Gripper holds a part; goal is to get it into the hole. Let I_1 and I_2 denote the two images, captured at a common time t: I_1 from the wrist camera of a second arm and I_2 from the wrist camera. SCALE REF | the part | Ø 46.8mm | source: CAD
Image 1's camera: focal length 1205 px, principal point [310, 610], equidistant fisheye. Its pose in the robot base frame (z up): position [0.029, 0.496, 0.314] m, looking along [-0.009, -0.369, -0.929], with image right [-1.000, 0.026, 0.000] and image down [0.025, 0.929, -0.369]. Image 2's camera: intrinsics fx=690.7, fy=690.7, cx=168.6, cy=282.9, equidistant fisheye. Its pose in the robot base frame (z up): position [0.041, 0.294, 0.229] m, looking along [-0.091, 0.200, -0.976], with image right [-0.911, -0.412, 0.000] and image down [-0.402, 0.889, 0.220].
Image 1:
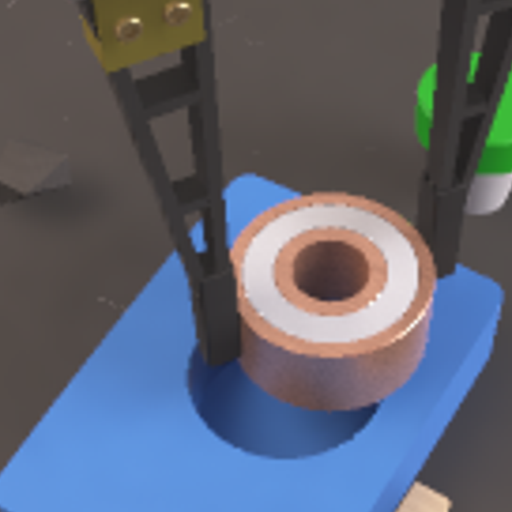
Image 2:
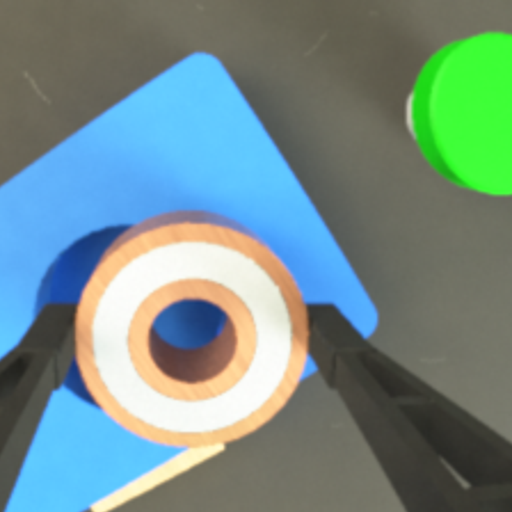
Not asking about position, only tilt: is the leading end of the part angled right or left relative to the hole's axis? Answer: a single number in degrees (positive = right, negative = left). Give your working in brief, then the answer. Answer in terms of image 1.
Leading end at [329, 328]
20 mm back along its center line: [330, 277]
If it were straight, that would be at [330, 277]
The difference has a component of 0.0 px left
At about 4.45 px/mm, that's 0.0 / 4.45 = 0.0 mm
Its rear end leans asin(0.0 / 20) = 0° that way
Answer: 0
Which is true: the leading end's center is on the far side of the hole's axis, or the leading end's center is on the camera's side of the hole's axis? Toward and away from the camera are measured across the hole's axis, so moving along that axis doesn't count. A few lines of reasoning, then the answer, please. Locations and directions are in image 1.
Image 1: leading end at [329, 328], hole at [286, 372]
Image 2: leading end at [189, 311], hole at [132, 323]
Let g be the gap along the axis, d the offset away from image 1's camera, and s the offset to the right in image 1
s ≈ 10.2 mm
In image 1 it looks 10.4 mm out along the axis: 0.55 g + 0.84 d - 0.03 s = 10.4
In image 2 it looks -5.0 mm out along the axis: 0.28 g - 0.93 d + 0.24 s = -5.0
Solving: g = 5.0 mm, d = 9.5 mm
Answer: Far side
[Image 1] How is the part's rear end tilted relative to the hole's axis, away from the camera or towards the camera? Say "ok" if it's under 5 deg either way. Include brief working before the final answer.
Leading end at [329, 328]
20 mm back along its center line: [330, 277]
If it were straight, that would be at [330, 277]
The difference has a component of 0.0 px towards the camera
At about 3.49 px/mm, that's 0.0 / 3.49 = 0.0 mm
Its rear end leans asin(0.0 / 20) = 0° that way
Answer: ok
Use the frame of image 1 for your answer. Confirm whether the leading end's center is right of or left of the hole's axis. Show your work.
Leading end at [329, 328], hole at [286, 372]
Gap along the axis ≈ 4.9 mm
Pushed straight in, it lands at [328, 339]
Its miss has a component of 42.5 px right
Scale that way ≈ 4.16 px/mm
Offset = 42.5 / 4.16 = 10.2 mm
Answer: Right
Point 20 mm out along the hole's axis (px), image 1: [285, 324]
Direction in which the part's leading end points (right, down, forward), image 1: [0.00, 0.37, 0.93]
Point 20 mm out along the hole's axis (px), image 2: [127, 349]
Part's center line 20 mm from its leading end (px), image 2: [192, 337]
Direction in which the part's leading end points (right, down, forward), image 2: [0.00, -0.22, 0.98]
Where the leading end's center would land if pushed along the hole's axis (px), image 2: [188, 306]
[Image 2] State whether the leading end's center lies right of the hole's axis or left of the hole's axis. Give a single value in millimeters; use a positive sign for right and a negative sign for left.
13.1
